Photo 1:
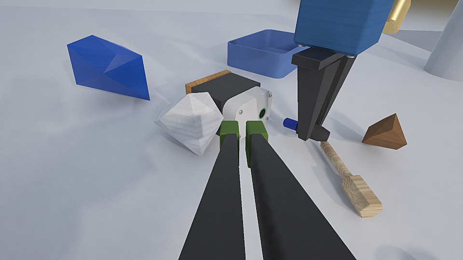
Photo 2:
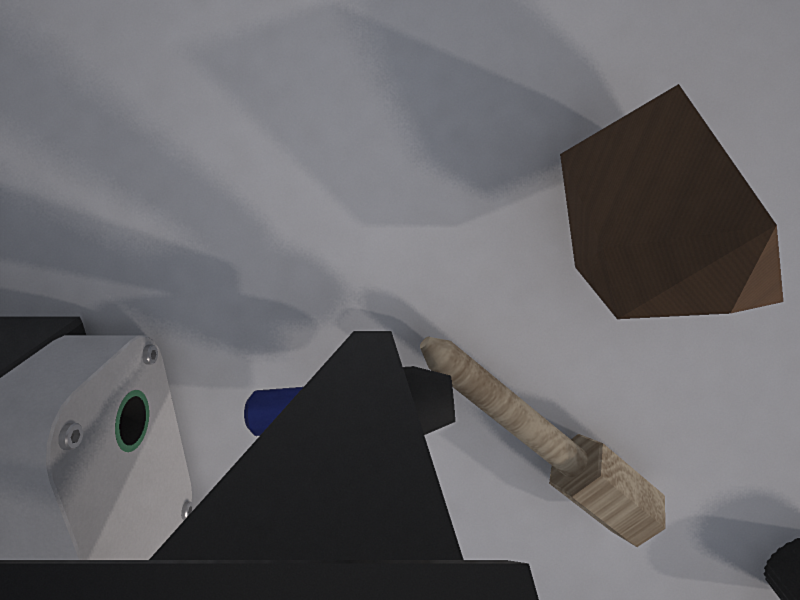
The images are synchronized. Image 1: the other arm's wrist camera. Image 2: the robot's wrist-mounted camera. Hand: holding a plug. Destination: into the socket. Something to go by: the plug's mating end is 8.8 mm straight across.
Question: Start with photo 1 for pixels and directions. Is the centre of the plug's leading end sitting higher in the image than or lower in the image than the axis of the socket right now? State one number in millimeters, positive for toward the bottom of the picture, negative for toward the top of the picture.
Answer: -1

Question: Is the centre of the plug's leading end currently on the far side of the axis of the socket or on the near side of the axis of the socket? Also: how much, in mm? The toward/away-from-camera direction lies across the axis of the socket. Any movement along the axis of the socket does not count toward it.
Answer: 1 mm to the far side

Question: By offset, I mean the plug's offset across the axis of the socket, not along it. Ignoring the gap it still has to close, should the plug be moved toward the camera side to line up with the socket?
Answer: Yes

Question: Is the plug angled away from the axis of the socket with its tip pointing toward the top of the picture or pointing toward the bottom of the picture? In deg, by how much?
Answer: 5 degrees down

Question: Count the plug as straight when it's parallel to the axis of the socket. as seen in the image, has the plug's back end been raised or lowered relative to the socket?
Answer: it's been raised.

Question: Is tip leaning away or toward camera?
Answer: toward

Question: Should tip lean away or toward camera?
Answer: away
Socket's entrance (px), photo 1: [262, 113]
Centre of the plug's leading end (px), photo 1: [284, 121]
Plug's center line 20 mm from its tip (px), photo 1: [305, 128]
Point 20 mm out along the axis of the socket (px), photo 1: [280, 121]
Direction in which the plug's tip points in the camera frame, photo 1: [-0.81, -0.34, 0.48]
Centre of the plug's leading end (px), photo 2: [250, 413]
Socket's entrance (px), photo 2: [133, 420]
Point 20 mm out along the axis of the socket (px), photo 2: [234, 420]
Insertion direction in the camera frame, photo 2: [-1.00, 0.00, 0.00]
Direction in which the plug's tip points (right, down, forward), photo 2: [-0.99, 0.09, 0.07]
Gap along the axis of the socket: 24 mm
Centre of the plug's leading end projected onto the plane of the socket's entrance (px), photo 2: [130, 413]
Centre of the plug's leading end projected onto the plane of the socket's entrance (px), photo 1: [263, 112]

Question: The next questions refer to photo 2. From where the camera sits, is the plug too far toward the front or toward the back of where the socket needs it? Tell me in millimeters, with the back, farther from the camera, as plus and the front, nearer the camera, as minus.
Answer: -1 mm

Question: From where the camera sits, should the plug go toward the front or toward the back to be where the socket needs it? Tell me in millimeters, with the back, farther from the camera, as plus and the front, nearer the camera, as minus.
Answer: +1 mm
